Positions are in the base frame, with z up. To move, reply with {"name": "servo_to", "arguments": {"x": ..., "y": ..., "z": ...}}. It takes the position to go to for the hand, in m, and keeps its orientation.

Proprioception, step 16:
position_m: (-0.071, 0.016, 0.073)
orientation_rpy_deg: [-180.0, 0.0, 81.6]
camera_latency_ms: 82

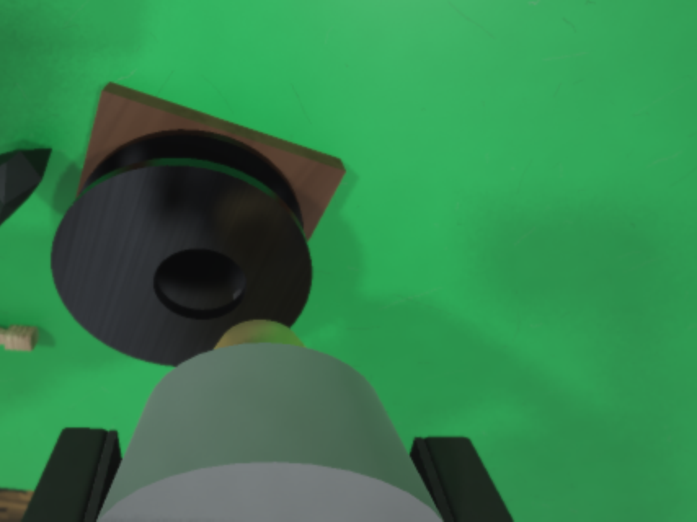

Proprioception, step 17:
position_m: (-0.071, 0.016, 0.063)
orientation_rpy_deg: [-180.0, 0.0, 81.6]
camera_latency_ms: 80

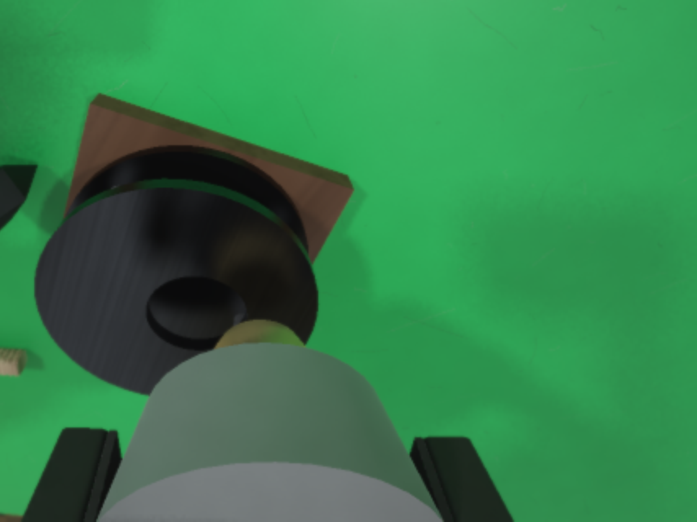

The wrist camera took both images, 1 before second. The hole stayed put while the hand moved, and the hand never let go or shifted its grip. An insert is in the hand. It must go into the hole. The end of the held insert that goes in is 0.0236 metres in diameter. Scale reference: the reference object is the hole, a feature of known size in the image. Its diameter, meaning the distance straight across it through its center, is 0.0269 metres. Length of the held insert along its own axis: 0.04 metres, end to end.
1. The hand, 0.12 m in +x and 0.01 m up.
{"name": "servo_to", "arguments": {"x": 0.049, "y": 0.016, "z": 0.073}}
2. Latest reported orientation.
[-180.0, 0.0, 81.6]
